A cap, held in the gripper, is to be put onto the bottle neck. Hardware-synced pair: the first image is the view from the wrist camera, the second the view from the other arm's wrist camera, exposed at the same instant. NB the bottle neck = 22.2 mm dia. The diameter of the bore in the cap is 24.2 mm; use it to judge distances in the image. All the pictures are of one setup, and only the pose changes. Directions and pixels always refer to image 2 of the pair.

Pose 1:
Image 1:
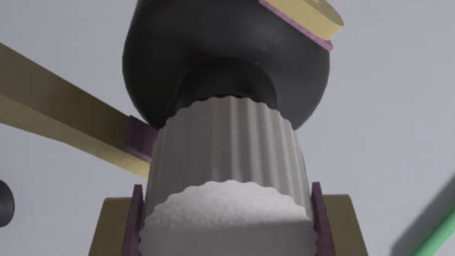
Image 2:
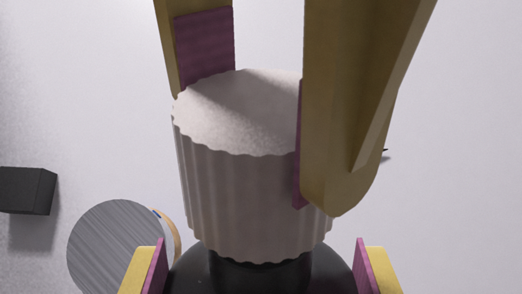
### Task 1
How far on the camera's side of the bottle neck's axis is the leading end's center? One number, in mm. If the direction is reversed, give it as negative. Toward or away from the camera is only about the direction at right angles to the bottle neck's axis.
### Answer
0.0
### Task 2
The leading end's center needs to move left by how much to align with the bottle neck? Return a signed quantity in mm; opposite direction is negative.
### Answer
0.0
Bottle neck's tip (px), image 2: (260, 226)

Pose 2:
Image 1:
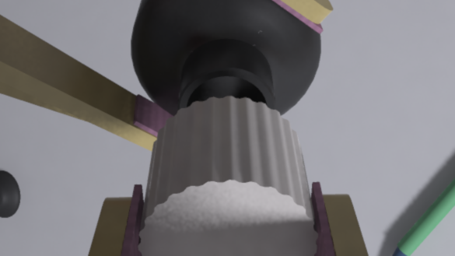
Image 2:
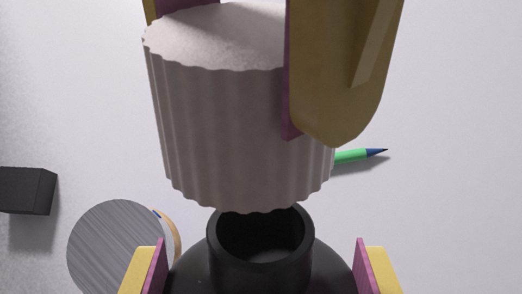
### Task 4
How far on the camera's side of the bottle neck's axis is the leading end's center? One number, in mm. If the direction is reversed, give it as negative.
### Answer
1.7
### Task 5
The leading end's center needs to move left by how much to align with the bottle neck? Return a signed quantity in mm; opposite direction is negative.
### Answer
-2.0
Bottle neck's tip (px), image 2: (260, 226)
